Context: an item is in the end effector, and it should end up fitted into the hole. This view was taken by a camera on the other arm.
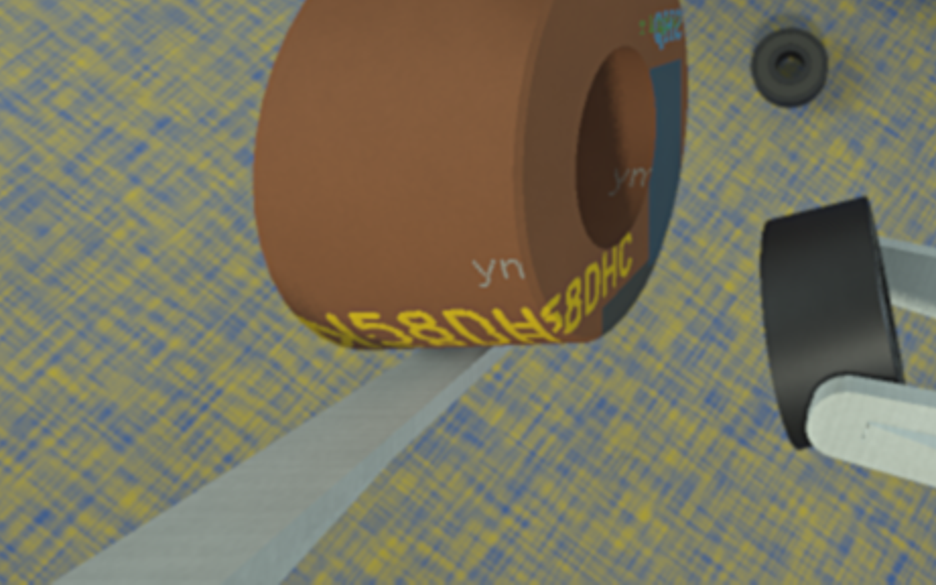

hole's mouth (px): (621, 144)
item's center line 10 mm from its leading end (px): (845, 311)
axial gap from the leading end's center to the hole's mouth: 32 mm
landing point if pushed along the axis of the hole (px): (584, 334)
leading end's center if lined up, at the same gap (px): (799, 141)
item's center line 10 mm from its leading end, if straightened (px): (846, 325)
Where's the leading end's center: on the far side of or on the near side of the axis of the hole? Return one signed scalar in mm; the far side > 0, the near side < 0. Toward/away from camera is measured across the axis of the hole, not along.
-5
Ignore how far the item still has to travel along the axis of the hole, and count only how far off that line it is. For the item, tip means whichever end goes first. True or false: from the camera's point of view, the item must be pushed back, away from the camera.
True
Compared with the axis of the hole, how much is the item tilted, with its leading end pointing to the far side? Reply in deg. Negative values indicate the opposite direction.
0
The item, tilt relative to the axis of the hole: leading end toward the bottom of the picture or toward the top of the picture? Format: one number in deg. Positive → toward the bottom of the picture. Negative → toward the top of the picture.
12
